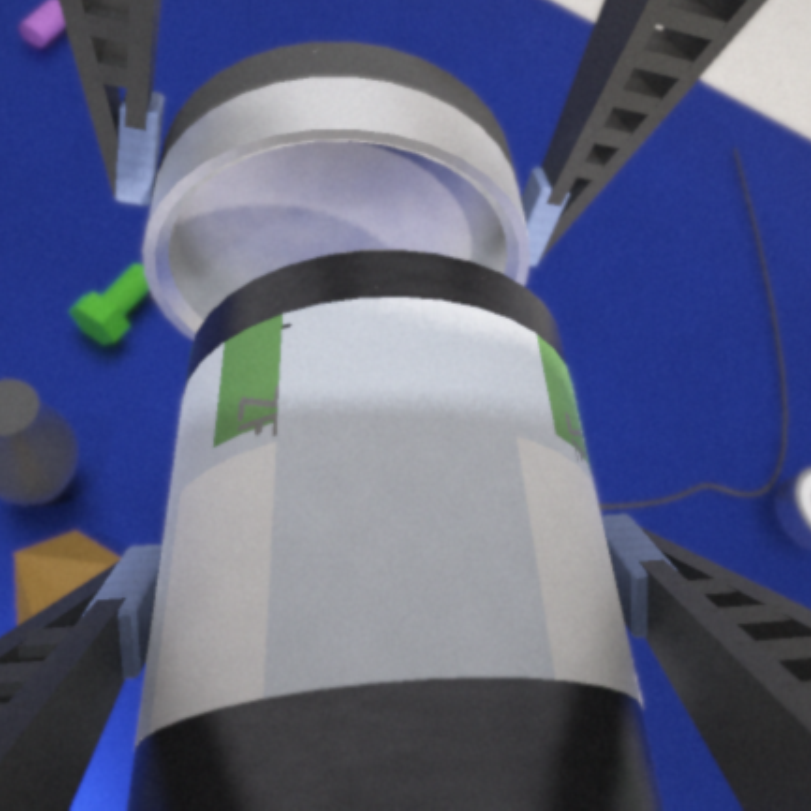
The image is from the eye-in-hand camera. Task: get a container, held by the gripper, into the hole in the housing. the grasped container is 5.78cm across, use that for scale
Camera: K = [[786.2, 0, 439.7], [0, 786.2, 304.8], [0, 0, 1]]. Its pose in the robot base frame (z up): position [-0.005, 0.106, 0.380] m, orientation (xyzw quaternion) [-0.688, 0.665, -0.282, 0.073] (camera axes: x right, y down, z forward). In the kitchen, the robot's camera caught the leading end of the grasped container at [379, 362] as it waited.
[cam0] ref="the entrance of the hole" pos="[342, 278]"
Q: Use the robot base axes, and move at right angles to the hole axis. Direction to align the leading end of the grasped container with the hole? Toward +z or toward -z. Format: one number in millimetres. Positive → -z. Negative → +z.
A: 8.8
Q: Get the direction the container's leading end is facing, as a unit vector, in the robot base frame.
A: [0.99, -0.01, -0.16]
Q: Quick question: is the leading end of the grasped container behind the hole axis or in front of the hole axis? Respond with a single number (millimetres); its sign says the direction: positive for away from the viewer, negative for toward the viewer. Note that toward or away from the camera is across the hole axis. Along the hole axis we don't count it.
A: -7.9
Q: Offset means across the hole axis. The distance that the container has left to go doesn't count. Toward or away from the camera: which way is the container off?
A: Toward the camera
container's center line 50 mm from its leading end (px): [394, 707]
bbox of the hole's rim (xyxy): [167, 150, 508, 371]
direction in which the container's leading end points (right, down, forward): [-0.08, -0.78, 0.62]
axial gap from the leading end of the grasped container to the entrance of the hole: 24.4 mm
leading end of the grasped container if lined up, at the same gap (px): [344, 390]
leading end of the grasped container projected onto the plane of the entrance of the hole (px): [373, 249]
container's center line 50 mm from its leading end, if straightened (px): [396, 707]
